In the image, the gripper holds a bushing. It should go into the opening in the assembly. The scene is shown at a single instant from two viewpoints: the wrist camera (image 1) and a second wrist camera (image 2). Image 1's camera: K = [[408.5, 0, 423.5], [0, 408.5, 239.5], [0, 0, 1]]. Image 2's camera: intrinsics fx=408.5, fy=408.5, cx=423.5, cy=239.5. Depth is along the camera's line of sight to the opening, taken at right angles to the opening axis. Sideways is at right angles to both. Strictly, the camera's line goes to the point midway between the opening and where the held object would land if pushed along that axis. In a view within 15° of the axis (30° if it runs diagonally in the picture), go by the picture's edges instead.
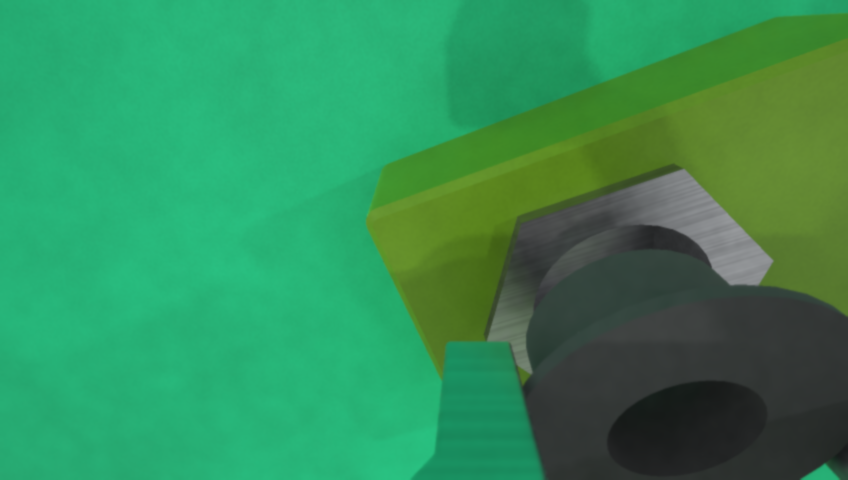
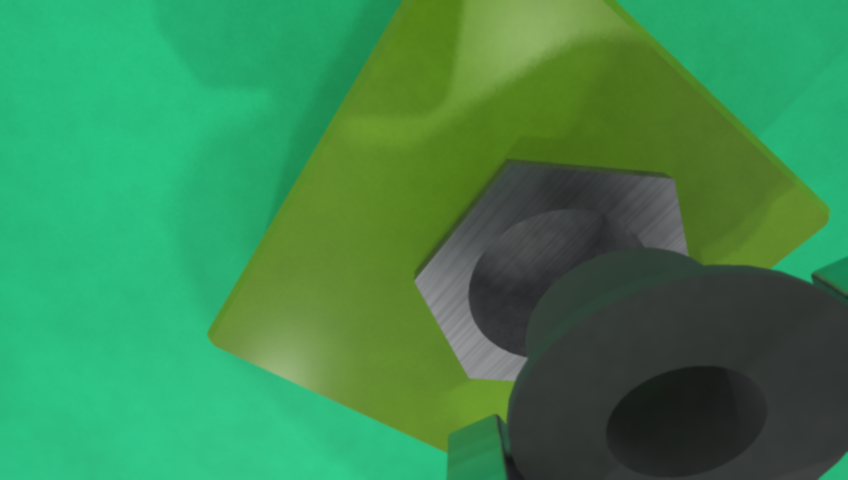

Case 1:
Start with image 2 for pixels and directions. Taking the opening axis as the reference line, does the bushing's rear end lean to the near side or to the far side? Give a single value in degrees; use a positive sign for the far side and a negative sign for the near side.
-4
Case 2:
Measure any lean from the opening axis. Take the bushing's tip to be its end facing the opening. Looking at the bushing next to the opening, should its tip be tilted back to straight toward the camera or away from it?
Its tip should be tilted back toward the camera.
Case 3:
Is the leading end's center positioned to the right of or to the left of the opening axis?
Right
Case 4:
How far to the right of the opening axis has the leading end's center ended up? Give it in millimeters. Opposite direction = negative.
+6.5
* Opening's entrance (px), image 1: (621, 304)
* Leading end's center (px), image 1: (624, 332)
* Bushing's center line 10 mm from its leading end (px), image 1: (651, 378)
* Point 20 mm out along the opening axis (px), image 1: (673, 375)
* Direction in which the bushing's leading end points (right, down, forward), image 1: [0.00, -0.50, 0.86]
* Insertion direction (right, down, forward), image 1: [0.00, -0.45, 0.89]
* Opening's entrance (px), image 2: (557, 291)
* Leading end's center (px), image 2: (624, 335)
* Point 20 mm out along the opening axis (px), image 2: (593, 361)
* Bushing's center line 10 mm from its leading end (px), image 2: (651, 376)
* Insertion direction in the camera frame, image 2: [0.00, -0.46, 0.89]
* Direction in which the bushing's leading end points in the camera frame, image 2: [0.03, -0.41, 0.91]
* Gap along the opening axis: 14.0 mm
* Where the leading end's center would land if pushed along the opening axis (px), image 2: (594, 290)
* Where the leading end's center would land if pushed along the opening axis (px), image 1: (594, 288)
